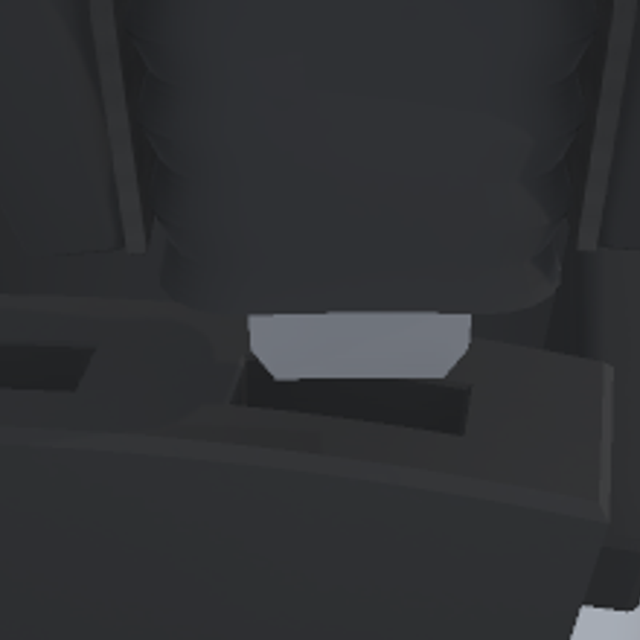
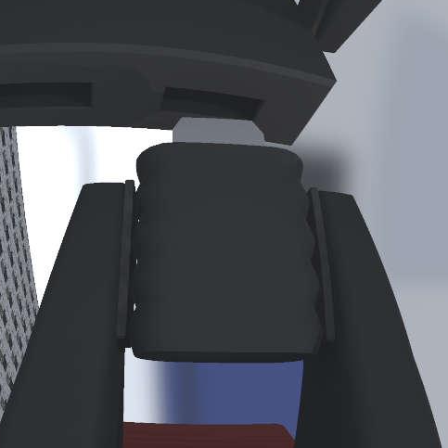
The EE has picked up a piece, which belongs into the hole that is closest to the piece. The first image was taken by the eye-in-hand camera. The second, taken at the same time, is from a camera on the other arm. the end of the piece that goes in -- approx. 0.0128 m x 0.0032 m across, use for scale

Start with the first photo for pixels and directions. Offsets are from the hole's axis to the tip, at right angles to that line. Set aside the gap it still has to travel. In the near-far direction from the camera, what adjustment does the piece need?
Move it farther from the camera.
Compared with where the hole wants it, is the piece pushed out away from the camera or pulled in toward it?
Pulled in
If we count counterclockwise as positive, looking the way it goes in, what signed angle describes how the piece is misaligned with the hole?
10°
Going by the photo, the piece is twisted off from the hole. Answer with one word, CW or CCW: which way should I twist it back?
CW
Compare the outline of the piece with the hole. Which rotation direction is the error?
Counterclockwise
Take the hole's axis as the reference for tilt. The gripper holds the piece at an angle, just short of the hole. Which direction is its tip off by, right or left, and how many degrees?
Right, 3 degrees
